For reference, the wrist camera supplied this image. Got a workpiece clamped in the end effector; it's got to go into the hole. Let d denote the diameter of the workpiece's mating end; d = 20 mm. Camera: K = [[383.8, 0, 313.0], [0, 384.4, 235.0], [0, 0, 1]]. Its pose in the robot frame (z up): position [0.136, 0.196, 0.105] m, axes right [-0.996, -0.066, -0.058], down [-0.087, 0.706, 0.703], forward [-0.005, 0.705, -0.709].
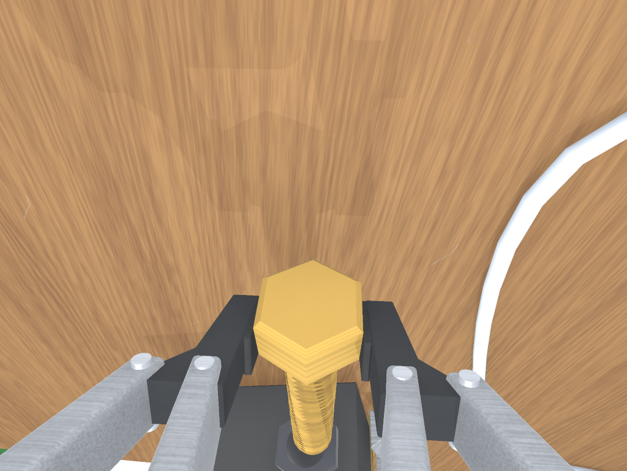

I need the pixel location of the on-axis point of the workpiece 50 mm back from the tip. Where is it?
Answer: (311, 392)
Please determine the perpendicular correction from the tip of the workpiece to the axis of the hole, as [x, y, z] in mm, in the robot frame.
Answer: [3.6, 1.0, 3.7]
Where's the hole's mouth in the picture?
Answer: (306, 444)
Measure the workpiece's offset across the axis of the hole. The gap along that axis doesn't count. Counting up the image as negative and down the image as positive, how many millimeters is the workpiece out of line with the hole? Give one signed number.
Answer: -4 mm
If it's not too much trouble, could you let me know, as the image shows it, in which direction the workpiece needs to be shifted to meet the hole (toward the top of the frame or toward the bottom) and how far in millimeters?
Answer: Toward the bottom of the frame, 4 mm
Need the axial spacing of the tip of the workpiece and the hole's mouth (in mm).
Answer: 4 mm
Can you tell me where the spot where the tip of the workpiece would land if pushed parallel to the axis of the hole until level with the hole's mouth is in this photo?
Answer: (313, 436)
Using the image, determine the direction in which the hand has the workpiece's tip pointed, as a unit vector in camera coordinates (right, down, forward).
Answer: [0.00, 0.71, 0.71]
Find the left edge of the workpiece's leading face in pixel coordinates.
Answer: (294, 434)
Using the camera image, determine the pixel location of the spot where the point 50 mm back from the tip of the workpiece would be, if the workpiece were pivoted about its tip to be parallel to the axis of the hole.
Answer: (287, 392)
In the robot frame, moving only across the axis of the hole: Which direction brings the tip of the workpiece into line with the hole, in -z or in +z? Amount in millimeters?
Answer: +z, 4 mm
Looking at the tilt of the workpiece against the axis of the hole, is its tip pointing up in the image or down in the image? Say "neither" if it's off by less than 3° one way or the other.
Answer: neither
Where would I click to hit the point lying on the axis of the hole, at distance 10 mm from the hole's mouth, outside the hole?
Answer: (301, 437)
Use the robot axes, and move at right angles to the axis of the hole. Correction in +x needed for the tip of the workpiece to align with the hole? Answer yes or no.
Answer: Yes
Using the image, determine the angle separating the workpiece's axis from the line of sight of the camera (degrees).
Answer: 18°
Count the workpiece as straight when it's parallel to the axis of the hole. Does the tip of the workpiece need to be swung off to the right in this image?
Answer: Yes.
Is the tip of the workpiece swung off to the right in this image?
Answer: No.
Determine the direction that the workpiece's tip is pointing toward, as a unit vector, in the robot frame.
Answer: [-0.07, 1.00, 0.00]
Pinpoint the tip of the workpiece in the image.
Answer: (312, 434)
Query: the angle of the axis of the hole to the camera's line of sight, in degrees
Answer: 22°
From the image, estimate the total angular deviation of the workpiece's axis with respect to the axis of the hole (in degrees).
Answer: 12°
